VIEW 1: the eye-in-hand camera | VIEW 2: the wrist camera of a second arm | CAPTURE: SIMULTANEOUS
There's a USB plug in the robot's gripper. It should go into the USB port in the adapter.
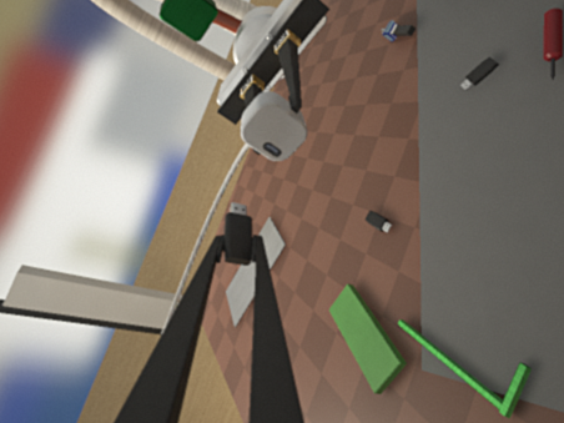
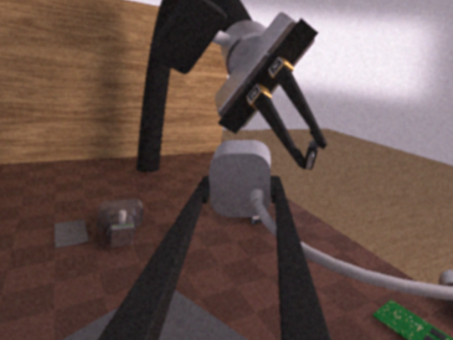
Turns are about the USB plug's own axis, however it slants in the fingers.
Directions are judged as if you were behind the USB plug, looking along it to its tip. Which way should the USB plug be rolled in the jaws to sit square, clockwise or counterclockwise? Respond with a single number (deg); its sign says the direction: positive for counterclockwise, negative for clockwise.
24
